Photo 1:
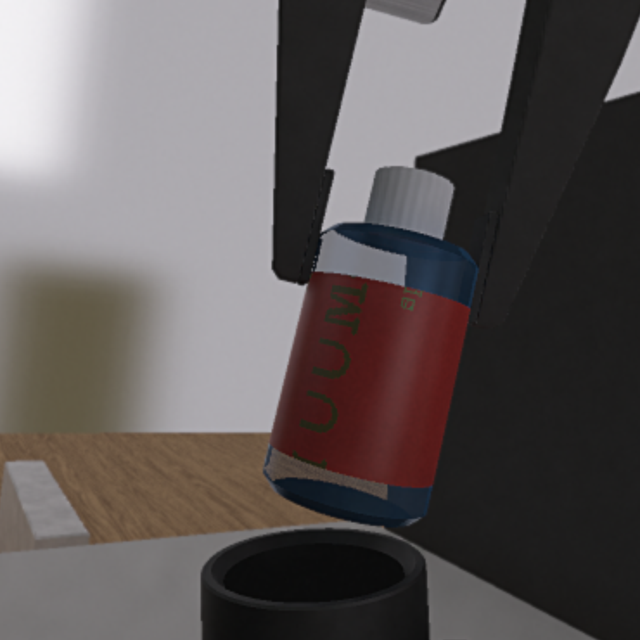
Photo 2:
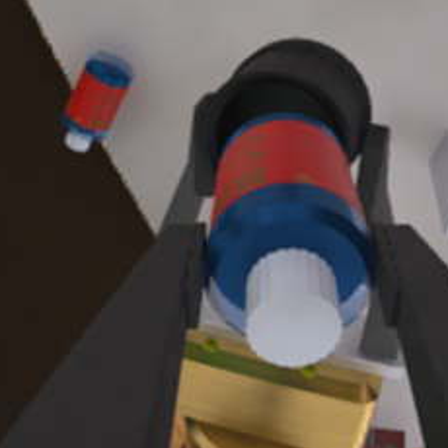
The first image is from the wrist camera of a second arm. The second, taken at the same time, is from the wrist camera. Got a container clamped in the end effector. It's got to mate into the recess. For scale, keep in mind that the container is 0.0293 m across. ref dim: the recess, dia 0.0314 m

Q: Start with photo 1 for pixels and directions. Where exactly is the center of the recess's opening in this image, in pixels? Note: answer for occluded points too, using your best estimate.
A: (313, 560)
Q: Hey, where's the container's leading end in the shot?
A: (341, 500)
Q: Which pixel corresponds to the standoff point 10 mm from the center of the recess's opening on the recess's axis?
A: (311, 501)
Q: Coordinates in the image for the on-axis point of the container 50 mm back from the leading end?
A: (403, 226)
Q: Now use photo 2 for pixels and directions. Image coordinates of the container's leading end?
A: (283, 169)
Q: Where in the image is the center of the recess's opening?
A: (273, 146)
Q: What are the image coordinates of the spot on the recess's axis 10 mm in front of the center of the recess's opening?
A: (262, 161)
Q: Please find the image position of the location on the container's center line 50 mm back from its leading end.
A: (291, 297)
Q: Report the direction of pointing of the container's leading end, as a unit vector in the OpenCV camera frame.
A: [0.00, -0.36, 0.93]
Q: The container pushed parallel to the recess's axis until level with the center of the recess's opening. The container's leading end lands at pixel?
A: (293, 153)
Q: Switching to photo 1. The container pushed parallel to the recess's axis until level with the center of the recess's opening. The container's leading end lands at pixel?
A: (343, 561)
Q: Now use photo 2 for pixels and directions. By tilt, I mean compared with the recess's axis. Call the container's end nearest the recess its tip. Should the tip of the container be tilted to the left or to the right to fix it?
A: The tip should be tilted to the right.
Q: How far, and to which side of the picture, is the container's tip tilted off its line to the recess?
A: 15° to the left
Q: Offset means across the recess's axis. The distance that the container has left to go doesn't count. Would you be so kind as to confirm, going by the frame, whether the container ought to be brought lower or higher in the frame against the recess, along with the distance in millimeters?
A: Higher, 1.4 mm
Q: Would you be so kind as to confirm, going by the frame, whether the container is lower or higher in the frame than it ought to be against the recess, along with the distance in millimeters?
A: Lower, 1.4 mm
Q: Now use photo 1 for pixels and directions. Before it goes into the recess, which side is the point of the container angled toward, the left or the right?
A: It's angled toward the left.
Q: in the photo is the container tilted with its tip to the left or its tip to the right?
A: left
